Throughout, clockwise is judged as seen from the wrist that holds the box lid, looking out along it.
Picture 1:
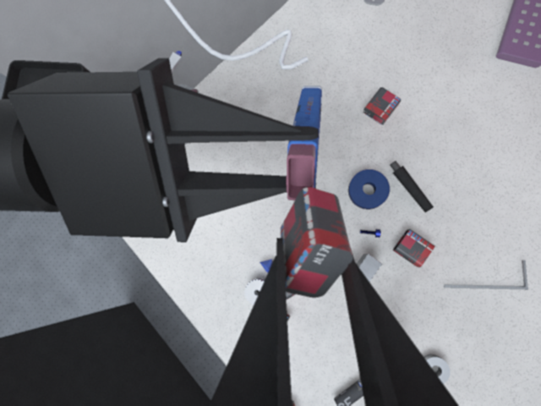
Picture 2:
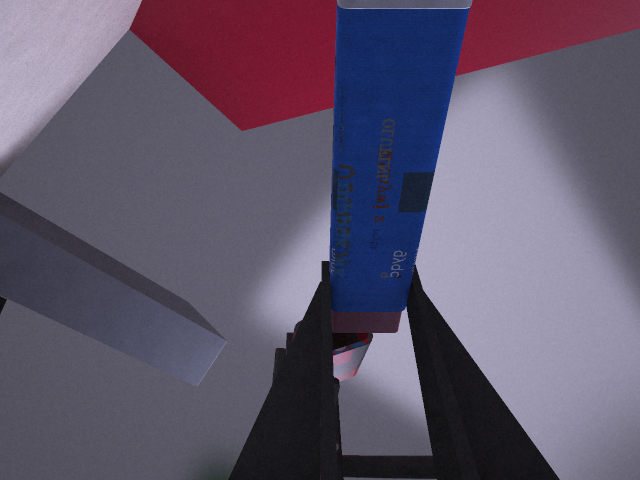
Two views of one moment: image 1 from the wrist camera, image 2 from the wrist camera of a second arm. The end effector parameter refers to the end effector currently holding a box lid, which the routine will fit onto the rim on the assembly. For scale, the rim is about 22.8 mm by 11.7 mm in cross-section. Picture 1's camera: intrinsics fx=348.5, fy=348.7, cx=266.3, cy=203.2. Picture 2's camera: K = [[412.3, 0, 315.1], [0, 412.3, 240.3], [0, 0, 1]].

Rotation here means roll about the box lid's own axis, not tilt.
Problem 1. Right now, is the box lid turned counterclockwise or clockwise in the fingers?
Clockwise
